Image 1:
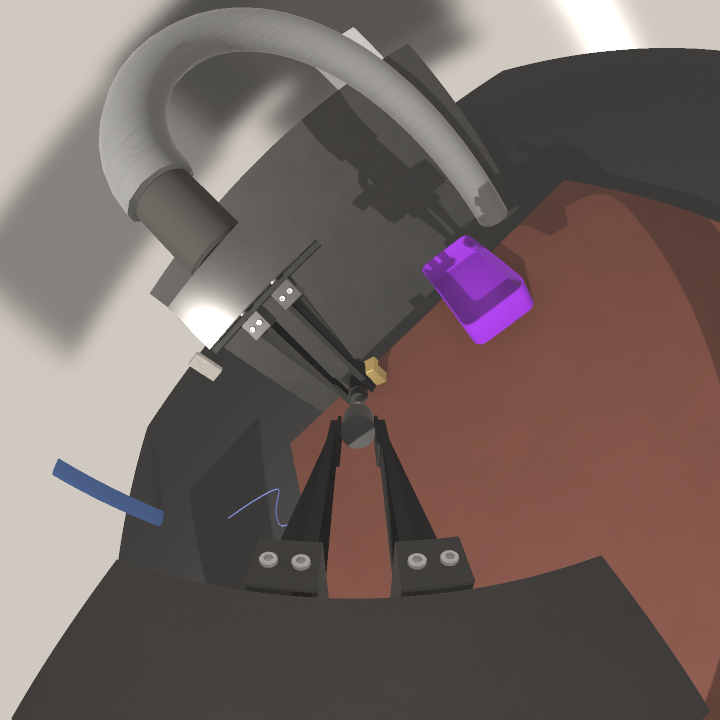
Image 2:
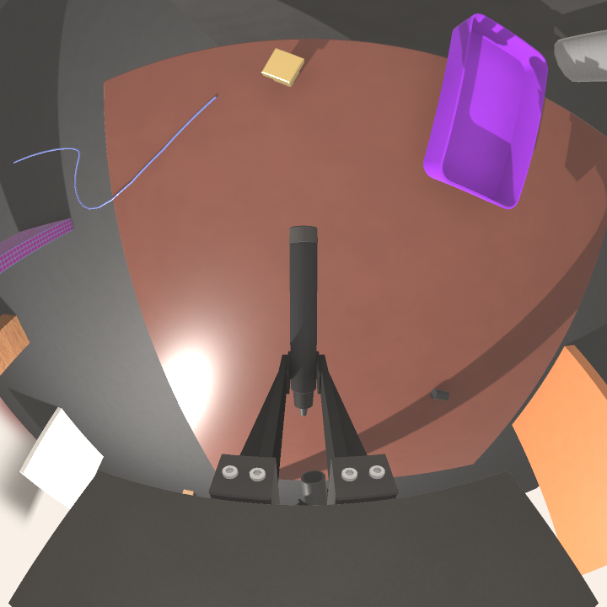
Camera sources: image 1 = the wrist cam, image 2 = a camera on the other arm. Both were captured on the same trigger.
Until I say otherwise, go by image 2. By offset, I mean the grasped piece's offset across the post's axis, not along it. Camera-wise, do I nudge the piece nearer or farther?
farther

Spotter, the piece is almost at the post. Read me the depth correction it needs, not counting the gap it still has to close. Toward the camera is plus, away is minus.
-7.4 mm

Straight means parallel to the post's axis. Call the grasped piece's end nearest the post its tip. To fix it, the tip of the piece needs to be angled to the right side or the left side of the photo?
It needs to be angled to the right side.

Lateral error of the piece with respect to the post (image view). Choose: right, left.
Right

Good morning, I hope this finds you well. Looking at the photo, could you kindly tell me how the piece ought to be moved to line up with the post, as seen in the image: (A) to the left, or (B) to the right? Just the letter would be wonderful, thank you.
A

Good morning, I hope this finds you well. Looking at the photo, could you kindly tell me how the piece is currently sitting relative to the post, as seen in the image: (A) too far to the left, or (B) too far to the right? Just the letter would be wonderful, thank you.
B

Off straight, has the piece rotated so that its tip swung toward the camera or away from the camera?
Away from the camera

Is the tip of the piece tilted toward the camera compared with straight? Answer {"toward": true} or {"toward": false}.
{"toward": false}

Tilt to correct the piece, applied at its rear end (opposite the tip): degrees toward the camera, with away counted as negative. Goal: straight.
-8°
